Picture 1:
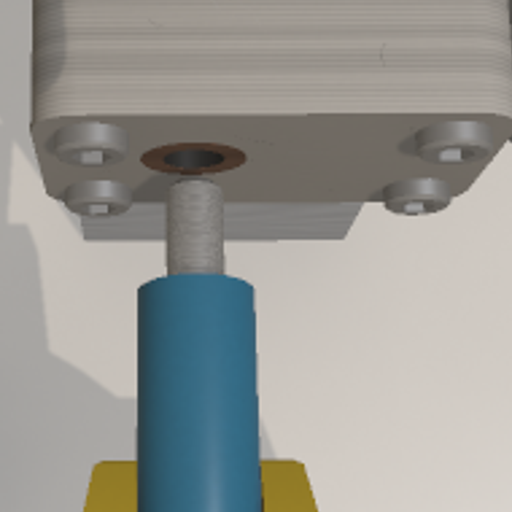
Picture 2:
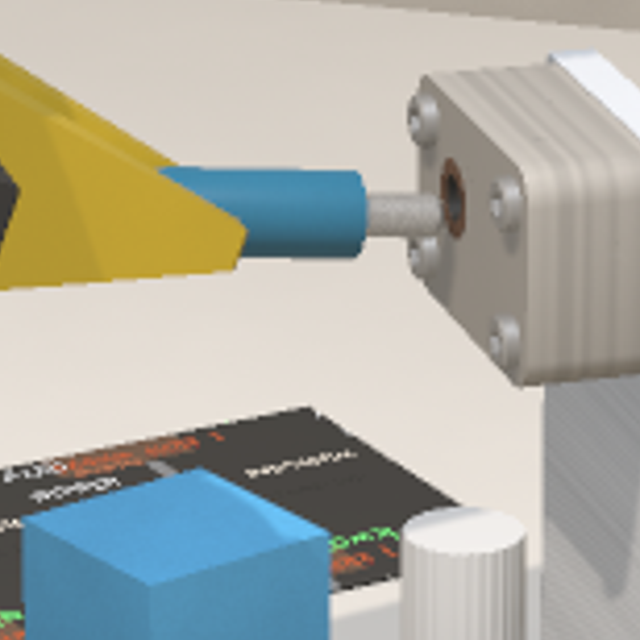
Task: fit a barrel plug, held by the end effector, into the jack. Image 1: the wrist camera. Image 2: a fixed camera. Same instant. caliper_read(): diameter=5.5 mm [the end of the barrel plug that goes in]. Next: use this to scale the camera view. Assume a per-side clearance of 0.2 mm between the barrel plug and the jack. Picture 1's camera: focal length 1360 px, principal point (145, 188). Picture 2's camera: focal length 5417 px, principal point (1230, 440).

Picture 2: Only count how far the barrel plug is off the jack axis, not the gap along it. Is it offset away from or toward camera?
Away
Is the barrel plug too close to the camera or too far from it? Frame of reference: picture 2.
Too far
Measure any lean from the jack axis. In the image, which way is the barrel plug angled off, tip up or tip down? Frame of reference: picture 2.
Tip down
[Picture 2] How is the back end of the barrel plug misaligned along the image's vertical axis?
Tilted up
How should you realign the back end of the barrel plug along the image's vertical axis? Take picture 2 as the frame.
Tilt it down
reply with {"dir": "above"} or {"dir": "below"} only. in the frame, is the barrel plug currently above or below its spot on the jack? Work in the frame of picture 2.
{"dir": "below"}
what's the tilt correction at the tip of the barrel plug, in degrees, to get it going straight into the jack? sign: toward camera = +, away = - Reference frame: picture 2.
+2°
